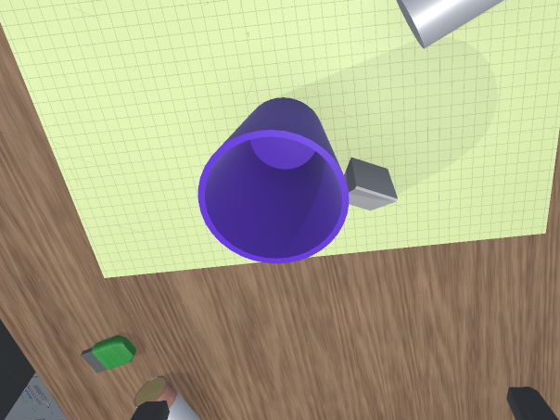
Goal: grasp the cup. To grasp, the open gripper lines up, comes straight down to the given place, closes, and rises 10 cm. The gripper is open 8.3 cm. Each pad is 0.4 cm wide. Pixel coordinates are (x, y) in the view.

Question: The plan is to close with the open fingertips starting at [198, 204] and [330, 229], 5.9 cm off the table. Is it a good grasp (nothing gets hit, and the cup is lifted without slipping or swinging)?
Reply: No.
